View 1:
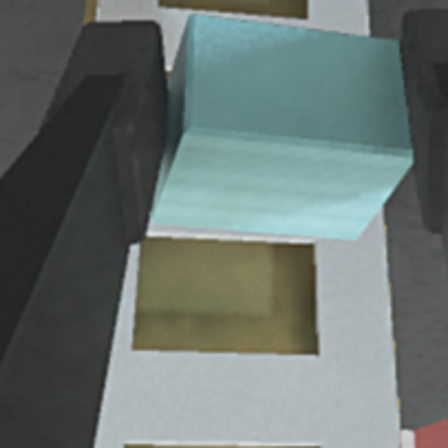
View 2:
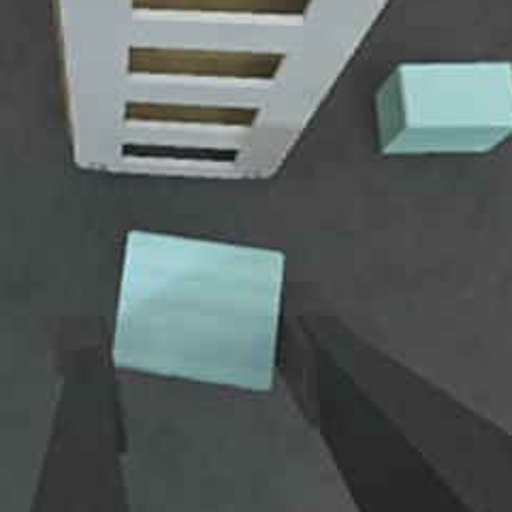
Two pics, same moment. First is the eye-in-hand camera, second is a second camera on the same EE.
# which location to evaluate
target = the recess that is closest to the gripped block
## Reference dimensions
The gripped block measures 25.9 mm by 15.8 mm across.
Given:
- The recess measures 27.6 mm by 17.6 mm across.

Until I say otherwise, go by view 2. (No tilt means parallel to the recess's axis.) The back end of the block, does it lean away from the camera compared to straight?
Yes

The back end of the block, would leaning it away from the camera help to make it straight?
No

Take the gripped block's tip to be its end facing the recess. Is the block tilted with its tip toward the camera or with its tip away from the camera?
It's tilted 3° with its tip toward the camera.

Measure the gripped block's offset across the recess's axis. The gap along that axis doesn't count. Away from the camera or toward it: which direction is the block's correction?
Toward the camera.

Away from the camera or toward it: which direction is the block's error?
Away from the camera.

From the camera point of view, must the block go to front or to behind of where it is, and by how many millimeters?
To front, 5 mm

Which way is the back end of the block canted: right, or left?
It's canted left.

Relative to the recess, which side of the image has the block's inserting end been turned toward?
Right

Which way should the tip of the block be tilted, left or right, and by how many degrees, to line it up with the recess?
Left, 5 degrees
